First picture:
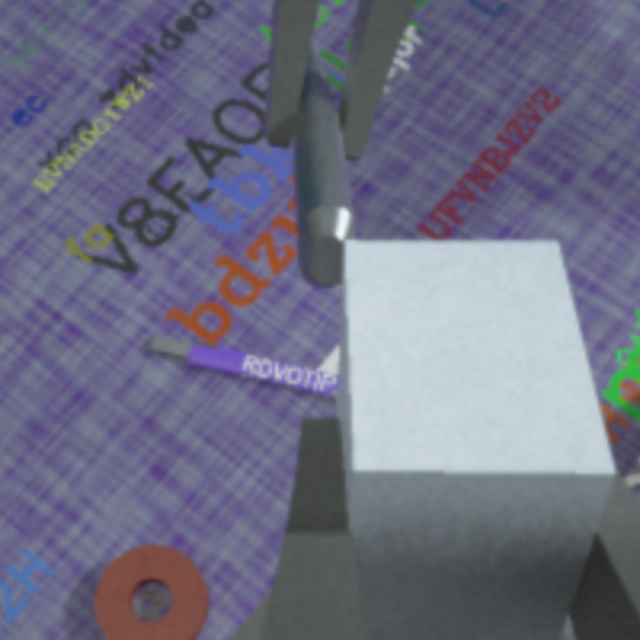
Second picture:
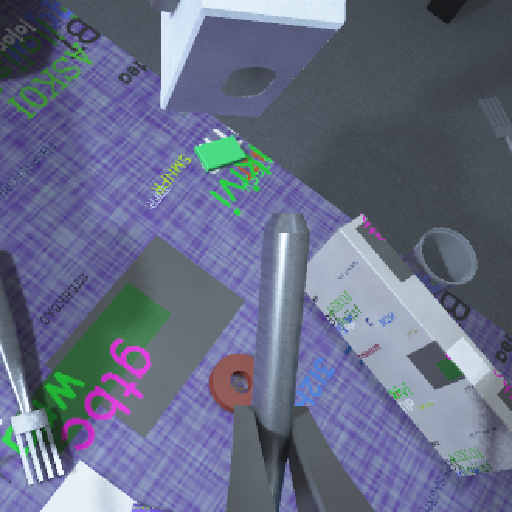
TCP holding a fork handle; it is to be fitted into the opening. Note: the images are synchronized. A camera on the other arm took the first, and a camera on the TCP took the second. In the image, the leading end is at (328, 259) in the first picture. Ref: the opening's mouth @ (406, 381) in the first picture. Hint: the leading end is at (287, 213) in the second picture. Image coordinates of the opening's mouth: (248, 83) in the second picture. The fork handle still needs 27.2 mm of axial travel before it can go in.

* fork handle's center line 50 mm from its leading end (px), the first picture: (315, 136)
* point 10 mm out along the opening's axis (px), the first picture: (401, 332)
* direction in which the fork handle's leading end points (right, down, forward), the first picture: [0.00, 0.56, -0.83]
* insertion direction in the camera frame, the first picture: [-0.02, 0.72, -0.70]
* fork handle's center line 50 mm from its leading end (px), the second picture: (271, 416)
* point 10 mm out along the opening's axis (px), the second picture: (247, 130)
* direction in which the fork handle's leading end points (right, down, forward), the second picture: [0.02, -0.95, -0.30]
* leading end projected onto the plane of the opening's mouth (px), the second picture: (291, 88)
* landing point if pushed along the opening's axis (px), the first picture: (331, 385)
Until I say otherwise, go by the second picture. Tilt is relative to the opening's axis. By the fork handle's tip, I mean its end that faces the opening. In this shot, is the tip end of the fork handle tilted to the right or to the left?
It's tilted to the right.
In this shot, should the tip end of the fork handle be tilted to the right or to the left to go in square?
It should be tilted to the left.
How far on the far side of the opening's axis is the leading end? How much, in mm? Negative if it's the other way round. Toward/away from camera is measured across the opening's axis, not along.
4.2
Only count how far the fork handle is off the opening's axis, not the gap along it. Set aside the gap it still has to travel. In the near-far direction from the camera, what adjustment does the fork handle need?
Move it nearer the camera.
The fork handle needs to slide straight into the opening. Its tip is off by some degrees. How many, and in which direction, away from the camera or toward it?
12 degrees, toward the camera.
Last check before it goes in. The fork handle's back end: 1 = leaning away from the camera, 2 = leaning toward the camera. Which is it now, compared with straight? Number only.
1
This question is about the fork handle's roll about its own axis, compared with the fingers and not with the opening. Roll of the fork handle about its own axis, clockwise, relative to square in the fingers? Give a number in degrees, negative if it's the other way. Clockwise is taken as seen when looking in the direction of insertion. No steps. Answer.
9
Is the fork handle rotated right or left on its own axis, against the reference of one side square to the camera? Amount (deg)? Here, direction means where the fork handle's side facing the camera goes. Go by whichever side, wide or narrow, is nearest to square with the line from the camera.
right, 19°
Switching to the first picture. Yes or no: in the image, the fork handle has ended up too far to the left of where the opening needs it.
Yes
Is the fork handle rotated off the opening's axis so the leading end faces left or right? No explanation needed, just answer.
right
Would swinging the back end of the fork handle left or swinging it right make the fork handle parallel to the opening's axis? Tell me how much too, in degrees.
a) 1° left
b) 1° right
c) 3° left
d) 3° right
d
